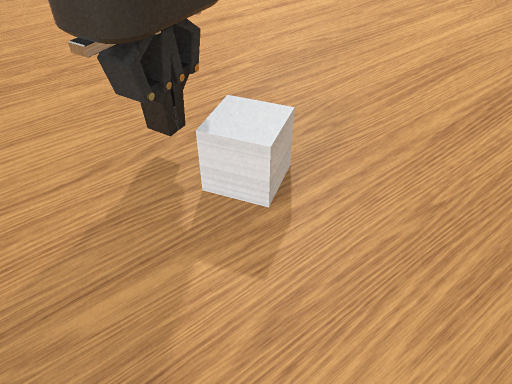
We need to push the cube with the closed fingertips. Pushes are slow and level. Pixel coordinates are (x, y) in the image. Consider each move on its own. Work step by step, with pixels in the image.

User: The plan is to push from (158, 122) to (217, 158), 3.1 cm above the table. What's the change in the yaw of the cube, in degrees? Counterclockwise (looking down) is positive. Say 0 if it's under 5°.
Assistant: Center of mass: (247, 149)
Looking along the push, its line passes 2.6 cm right of the center of mass.
Pushing on the right turns it counterclockwise.
Answer: 40

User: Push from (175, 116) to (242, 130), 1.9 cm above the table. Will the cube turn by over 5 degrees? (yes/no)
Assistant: Center of mass: (247, 149)
Looking along the push, its line passes 2.1 cm left of the center of mass.
Pushing on the left turns it clockwise.
Answer: yes
